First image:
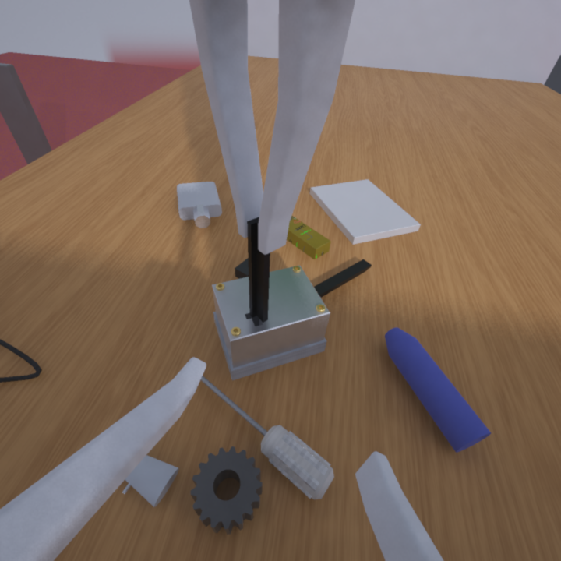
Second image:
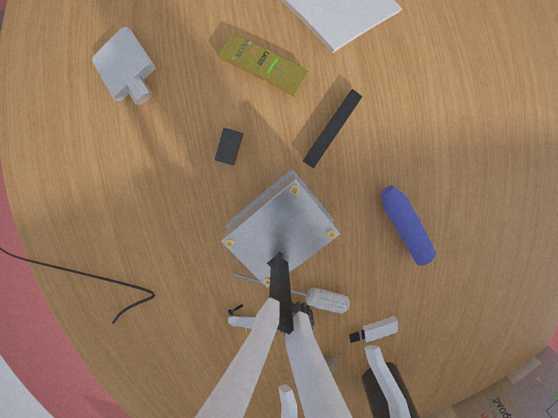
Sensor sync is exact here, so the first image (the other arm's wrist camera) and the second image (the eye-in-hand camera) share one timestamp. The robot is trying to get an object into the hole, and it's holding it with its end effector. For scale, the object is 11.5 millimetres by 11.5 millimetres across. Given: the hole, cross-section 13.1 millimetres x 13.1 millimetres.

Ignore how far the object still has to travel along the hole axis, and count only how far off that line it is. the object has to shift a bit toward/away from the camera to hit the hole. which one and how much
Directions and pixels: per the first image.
toward, 2 mm

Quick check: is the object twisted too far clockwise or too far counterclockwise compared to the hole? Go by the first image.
counterclockwise

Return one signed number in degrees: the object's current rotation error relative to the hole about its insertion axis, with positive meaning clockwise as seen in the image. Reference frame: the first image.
-16.1

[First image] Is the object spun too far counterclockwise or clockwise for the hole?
Counterclockwise

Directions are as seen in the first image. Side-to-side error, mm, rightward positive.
3 mm

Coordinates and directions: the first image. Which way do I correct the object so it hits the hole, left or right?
left

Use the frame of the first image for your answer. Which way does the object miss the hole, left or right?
right
